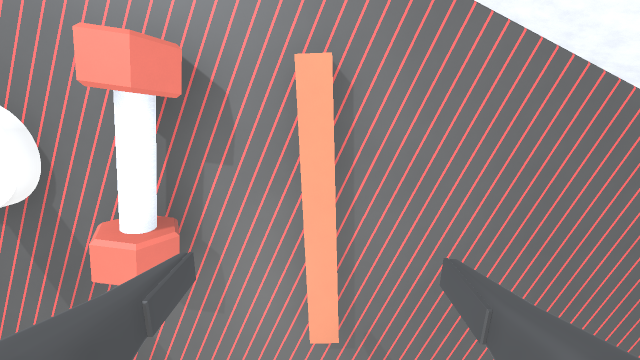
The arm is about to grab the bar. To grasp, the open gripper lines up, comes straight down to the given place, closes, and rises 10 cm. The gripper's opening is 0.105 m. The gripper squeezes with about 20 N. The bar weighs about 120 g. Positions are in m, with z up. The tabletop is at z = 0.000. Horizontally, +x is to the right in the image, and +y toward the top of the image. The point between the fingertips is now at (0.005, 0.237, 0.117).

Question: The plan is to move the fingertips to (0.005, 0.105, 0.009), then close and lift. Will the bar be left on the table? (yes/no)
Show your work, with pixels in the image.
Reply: Open fingertips: (263, 329) and (375, 332)
Their height above the table: 0.009 m
Way in: clear.
The fingers overlap it by 0.012 m from their tips.
Width at the pads: 0.025 m
Once gripped, the pads press on it head-on.
Weight: about 120 g
Center of mass: (319, 212), 0.117 m horizontally from the middle of where it's gripped
The pads can hold that.
Answer: no
